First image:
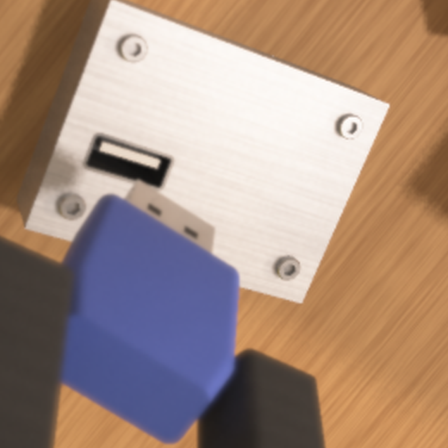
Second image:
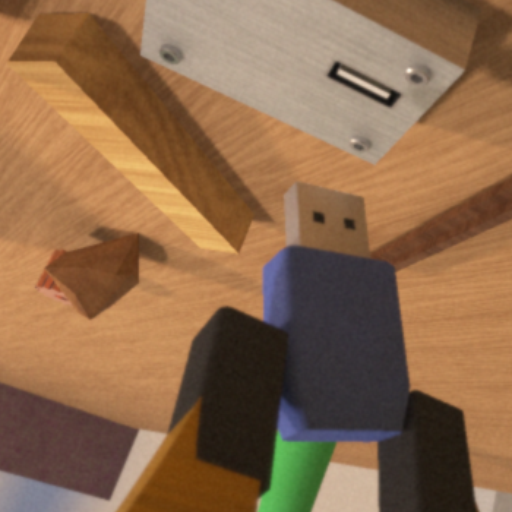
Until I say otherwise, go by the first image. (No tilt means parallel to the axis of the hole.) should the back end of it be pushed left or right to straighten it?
right
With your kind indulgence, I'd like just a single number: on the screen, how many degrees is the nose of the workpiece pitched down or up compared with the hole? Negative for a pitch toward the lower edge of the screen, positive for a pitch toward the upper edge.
+2°
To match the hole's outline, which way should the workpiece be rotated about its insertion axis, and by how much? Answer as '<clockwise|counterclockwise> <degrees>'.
counterclockwise 10
